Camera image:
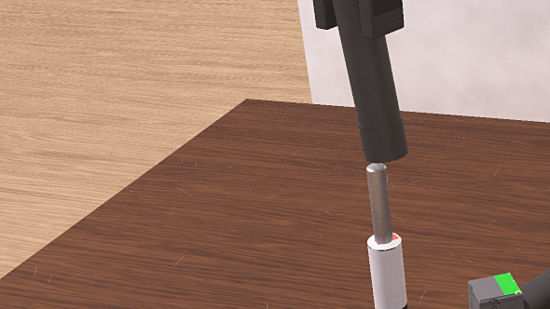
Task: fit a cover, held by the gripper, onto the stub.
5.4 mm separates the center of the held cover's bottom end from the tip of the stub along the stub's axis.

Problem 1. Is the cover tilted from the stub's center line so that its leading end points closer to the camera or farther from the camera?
Closer

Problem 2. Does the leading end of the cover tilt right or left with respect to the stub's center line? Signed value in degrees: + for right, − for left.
6
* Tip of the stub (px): [376, 166]
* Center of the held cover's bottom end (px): [386, 155]
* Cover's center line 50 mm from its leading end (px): [365, 52]
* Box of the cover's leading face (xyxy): [365, 147, 408, 163]
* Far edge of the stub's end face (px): [375, 162]
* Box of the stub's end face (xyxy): [367, 162, 384, 170]
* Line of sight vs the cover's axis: 72°
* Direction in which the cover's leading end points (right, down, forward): [0.16, 0.89, 0.42]
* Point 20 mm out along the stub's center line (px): [372, 128]
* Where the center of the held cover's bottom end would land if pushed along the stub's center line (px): [387, 165]
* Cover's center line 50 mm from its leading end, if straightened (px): [376, 54]
